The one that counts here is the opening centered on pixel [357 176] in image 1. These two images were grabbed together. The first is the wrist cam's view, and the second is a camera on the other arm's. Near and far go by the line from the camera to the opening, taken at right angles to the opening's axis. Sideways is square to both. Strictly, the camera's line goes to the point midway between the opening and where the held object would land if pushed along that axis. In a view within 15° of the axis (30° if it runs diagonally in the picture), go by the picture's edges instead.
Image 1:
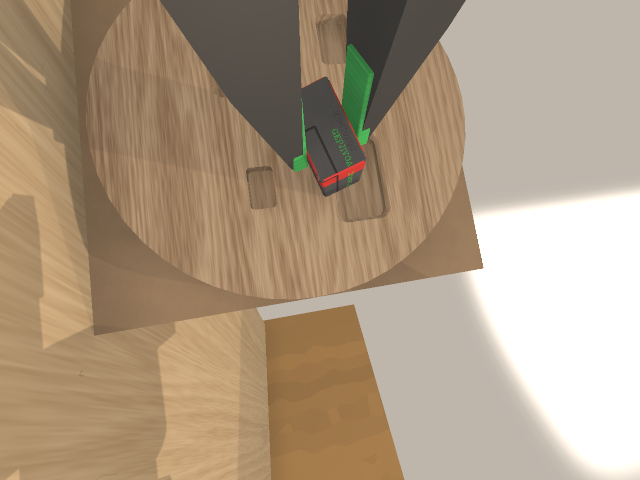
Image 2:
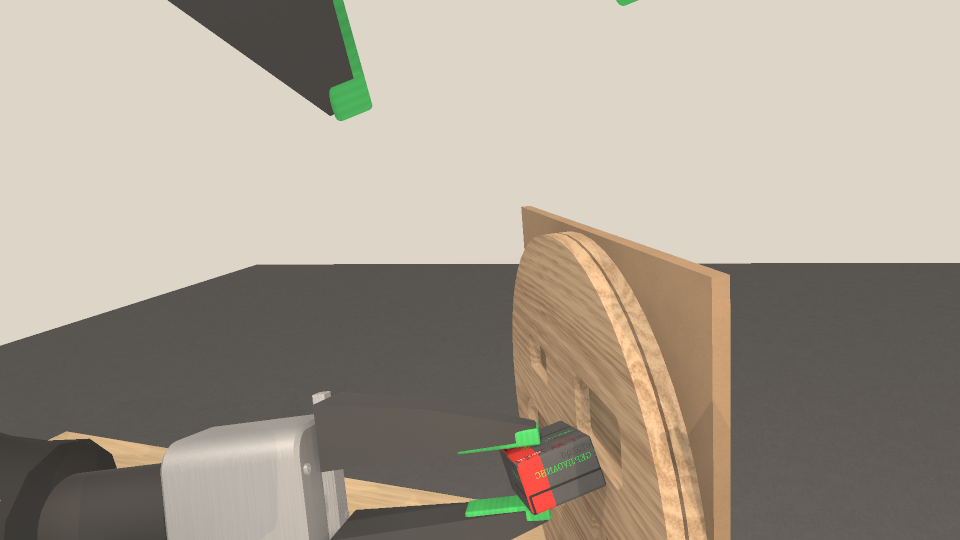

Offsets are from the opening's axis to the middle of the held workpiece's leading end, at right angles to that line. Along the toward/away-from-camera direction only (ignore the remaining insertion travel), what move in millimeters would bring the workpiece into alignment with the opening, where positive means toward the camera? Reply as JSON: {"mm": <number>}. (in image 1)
{"mm": 1.3}
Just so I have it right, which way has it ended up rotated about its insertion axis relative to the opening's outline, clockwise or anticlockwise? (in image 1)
Anticlockwise
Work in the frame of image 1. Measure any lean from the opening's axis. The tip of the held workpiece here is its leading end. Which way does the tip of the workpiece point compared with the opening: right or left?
Right
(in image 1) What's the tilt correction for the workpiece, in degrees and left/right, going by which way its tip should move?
7° left
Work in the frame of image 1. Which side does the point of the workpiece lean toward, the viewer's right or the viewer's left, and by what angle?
The viewer's right, 7°
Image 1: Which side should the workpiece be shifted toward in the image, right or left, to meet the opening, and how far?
Right, 21.2 mm
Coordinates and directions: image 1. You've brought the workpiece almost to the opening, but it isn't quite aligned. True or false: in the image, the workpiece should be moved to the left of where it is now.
False
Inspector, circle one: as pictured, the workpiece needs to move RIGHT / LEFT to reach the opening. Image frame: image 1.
Right
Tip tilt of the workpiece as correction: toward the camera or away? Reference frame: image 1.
As correction, the tip should be tilted 9° toward the camera.
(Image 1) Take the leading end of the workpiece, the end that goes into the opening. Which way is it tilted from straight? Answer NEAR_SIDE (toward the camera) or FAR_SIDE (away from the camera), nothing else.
FAR_SIDE
